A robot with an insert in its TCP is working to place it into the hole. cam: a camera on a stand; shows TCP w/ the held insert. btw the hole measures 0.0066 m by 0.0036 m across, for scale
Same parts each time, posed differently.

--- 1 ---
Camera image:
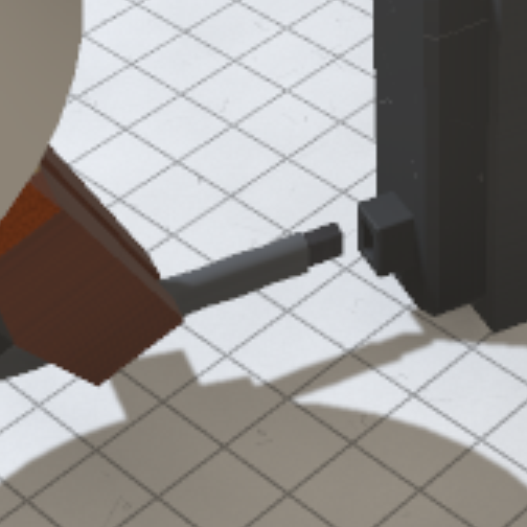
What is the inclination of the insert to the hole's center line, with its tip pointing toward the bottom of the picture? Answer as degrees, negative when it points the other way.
0
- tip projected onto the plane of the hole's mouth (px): [367, 229]

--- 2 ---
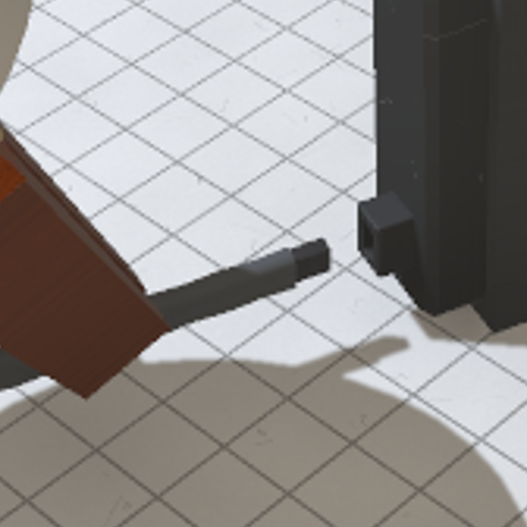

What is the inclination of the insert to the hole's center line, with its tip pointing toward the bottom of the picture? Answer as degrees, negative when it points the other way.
0
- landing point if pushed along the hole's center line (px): [367, 241]

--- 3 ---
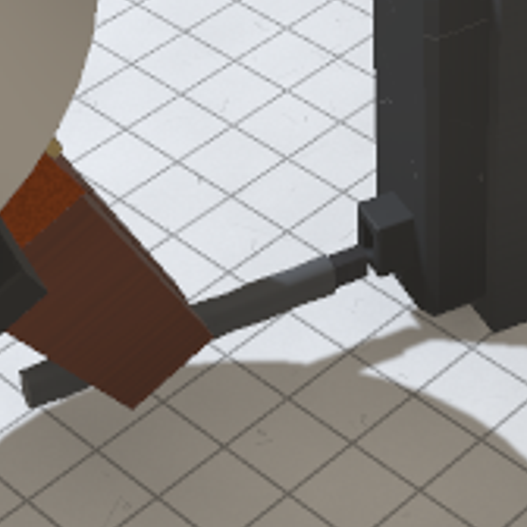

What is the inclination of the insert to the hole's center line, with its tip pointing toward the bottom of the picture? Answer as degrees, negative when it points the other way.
-1
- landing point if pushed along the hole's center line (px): [370, 258]

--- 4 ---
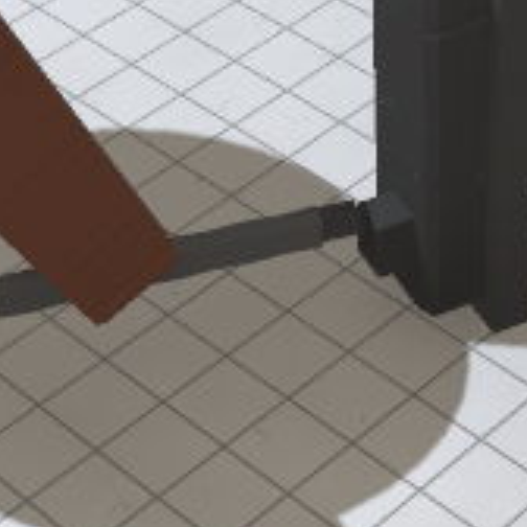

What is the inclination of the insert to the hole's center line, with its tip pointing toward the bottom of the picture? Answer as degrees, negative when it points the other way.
6
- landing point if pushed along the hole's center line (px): [367, 214]
